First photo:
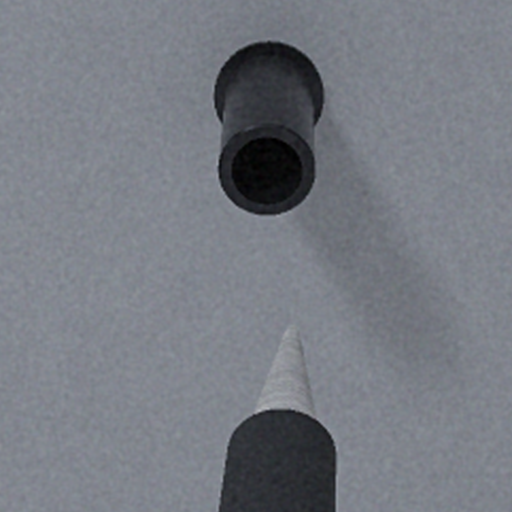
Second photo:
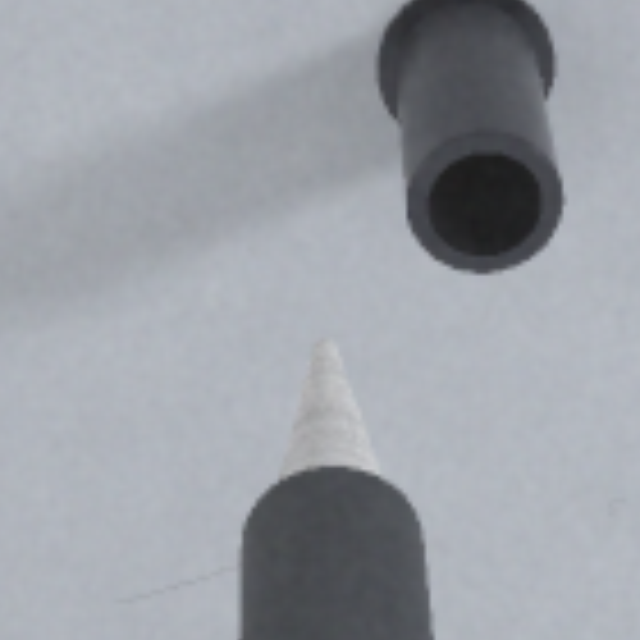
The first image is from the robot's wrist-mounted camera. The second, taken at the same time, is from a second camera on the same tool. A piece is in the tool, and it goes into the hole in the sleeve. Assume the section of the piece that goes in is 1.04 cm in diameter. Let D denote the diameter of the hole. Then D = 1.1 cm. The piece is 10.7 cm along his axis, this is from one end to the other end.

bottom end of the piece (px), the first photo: [292, 332]
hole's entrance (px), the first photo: [266, 171]
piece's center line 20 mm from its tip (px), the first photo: [286, 402]
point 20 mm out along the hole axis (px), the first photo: [265, 225]
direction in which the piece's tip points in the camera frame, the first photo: [0.06, -0.55, 0.84]
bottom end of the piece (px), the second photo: [325, 349]
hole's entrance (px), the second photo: [485, 204]
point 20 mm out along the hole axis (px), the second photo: [498, 303]
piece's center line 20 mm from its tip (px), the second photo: [329, 460]
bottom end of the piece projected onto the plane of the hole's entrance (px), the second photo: [323, 228]
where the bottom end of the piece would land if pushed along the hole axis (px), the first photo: [291, 260]
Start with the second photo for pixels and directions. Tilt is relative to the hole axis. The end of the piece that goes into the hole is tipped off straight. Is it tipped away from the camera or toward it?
away
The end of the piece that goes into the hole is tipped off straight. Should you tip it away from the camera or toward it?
toward
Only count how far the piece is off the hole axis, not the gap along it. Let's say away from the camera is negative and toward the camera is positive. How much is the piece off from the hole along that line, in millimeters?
-1.1 mm
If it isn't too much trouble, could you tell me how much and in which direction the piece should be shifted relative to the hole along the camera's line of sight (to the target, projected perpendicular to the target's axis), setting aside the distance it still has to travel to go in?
1.1 mm toward the camera
